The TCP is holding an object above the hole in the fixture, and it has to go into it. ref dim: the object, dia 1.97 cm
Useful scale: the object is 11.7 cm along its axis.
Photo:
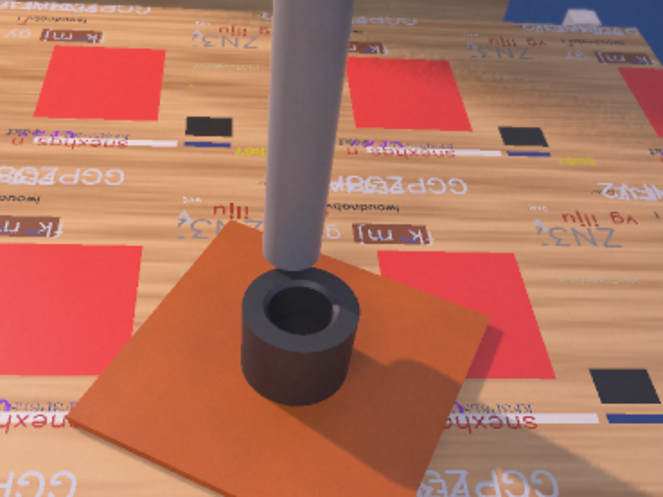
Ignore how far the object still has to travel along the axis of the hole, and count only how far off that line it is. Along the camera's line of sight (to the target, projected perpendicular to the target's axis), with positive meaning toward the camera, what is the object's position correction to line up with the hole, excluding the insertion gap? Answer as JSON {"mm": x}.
{"mm": 23.9}

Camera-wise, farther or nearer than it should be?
Farther

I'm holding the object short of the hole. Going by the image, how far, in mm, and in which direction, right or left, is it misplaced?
5.1 mm, left

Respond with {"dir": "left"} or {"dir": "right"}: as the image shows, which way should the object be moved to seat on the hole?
{"dir": "right"}

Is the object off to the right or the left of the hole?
It's off to the left.
